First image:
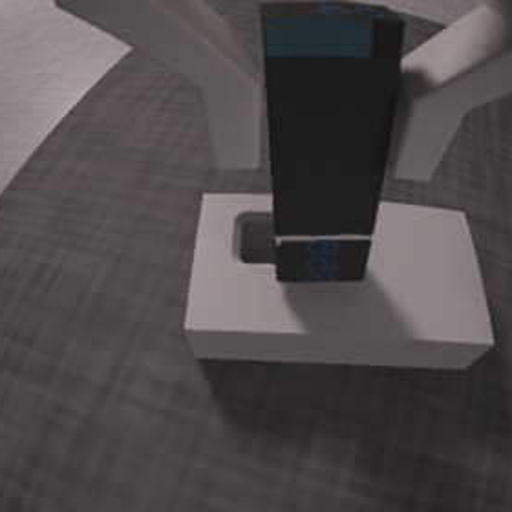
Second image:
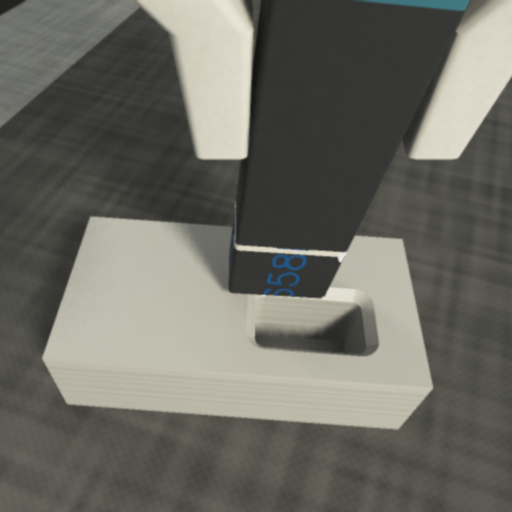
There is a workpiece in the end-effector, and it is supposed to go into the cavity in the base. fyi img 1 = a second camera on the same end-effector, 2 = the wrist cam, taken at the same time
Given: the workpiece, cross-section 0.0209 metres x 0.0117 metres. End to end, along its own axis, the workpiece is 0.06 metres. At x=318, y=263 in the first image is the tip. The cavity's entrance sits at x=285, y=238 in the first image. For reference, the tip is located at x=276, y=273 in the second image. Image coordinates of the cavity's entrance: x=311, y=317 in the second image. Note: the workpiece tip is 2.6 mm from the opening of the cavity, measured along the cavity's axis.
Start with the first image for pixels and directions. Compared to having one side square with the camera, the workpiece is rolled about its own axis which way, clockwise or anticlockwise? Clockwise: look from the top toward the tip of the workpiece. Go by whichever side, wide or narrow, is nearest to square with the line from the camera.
anticlockwise
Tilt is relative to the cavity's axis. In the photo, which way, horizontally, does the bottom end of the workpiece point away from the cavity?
Right
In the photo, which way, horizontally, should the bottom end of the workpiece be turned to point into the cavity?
Left
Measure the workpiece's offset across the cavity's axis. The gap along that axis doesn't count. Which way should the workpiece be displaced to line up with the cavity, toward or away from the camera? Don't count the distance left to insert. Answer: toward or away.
away
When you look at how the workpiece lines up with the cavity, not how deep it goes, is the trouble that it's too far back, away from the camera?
No
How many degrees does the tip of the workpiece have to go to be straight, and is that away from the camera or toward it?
8°, away from the camera
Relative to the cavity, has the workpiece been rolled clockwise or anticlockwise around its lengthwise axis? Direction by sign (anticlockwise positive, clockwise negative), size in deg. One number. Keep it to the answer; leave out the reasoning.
3
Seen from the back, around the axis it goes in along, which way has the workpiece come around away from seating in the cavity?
Counterclockwise
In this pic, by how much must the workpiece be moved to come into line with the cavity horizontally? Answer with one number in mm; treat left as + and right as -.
+9 mm
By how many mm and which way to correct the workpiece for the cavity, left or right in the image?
9 mm left
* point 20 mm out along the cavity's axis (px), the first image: x=288, y=183
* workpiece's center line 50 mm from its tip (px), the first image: x=328, y=63
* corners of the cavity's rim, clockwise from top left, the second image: x=257, y=288, x=363, y=296, x=370, y=349, x=255, y=340
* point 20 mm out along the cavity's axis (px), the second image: x=334, y=243
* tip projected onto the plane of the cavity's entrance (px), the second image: x=274, y=282
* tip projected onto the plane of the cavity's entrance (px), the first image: x=317, y=269
